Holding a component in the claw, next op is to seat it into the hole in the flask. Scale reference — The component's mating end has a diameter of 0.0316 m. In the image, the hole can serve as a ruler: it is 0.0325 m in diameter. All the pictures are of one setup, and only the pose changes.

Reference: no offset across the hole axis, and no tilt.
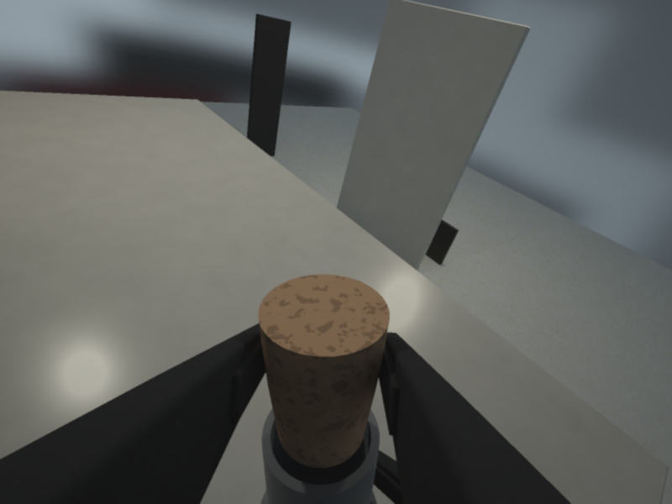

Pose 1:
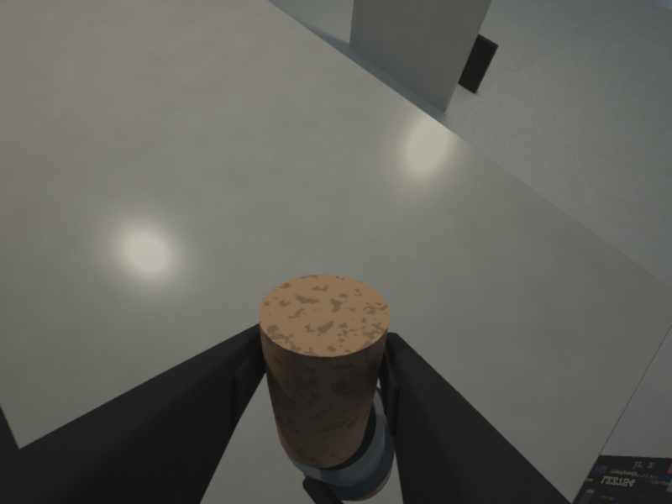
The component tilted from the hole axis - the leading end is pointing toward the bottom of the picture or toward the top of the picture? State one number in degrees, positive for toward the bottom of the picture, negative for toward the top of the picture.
26
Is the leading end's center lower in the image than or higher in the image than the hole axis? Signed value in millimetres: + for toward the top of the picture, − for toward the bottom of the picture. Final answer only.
-4
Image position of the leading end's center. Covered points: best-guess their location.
[321, 423]
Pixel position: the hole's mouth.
[331, 416]
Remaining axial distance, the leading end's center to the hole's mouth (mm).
Unclear from nearly end-on: about 7 to 22 mm. A side view would help.

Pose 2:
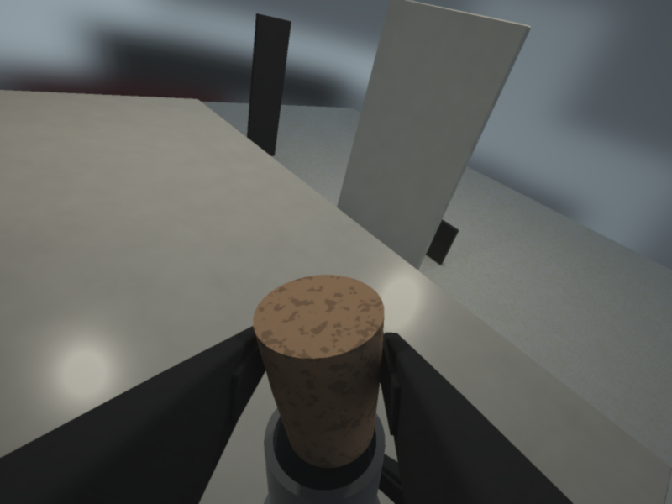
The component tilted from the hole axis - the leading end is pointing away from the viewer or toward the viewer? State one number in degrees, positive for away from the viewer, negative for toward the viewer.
1
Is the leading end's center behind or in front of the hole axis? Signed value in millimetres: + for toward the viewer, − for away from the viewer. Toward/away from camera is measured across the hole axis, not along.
-3
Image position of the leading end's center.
[330, 423]
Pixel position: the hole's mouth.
[325, 434]
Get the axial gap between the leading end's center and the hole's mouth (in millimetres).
2 mm
